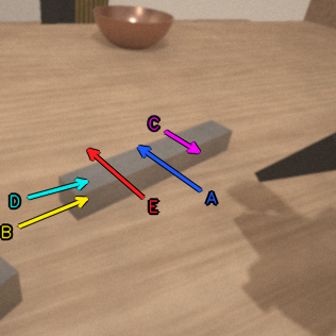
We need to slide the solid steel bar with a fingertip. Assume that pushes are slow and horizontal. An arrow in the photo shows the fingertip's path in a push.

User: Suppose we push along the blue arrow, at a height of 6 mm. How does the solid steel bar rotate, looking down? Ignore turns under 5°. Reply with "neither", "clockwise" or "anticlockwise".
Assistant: anticlockwise
